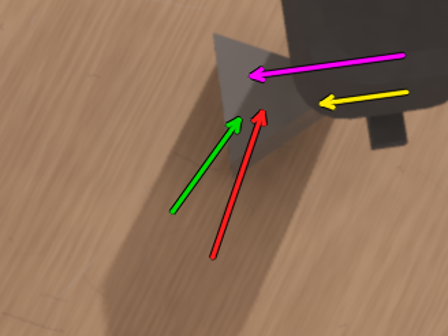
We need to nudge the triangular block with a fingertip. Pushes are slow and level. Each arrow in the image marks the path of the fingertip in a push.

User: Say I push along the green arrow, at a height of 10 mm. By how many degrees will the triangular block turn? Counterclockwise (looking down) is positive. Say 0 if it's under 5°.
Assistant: 0
